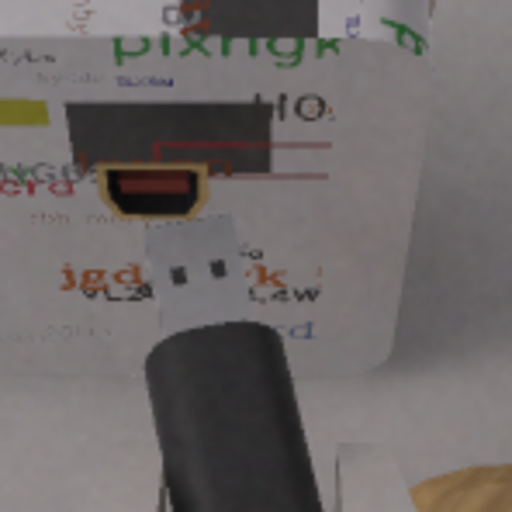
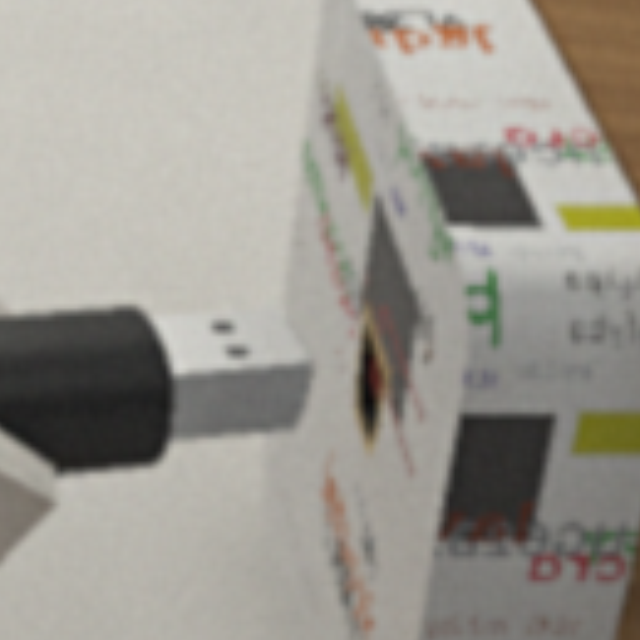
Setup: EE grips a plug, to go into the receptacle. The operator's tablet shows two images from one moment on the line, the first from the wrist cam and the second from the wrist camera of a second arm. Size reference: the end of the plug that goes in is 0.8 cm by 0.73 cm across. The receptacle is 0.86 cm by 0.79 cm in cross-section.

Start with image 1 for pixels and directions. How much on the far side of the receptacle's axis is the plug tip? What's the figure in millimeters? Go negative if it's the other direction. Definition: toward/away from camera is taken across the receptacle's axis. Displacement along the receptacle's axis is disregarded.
-3.9

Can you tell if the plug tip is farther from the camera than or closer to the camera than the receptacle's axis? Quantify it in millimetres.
3.9 mm closer

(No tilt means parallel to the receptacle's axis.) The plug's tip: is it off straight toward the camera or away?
Away, by 2°.

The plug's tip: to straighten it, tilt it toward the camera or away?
Toward, by 2°.

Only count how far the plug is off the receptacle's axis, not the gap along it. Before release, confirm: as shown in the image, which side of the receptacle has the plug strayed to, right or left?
Right

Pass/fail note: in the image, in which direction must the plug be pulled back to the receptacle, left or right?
Left

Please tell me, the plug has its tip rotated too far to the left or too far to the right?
Too far to the left.

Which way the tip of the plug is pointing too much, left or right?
It points too much to the left.
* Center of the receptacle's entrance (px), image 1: (153, 192)
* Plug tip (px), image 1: (188, 241)
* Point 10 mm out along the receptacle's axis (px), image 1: (150, 285)
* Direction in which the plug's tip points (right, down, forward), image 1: [-0.19, -0.88, 0.44]
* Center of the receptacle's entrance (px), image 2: (369, 386)
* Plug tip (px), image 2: (291, 372)
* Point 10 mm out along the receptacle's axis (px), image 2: (249, 385)
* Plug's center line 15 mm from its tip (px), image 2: (112, 388)
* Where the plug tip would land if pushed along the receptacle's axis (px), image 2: (383, 372)
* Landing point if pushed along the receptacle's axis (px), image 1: (190, 171)

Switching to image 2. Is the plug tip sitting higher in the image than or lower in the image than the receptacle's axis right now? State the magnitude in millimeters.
1.1 mm higher

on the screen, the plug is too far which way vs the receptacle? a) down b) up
b
